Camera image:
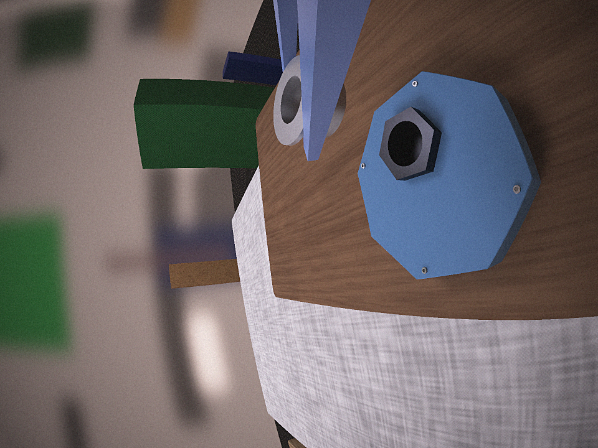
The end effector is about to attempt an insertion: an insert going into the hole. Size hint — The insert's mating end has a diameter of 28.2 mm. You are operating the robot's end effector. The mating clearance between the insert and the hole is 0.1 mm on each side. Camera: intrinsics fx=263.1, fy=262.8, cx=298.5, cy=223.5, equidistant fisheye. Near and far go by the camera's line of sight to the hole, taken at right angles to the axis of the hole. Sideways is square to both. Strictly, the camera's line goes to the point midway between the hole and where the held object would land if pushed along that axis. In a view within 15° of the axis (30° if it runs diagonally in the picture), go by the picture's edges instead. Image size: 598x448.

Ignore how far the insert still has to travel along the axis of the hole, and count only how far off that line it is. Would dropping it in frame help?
Yes

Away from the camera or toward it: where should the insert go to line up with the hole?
Away from it

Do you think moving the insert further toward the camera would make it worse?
Yes
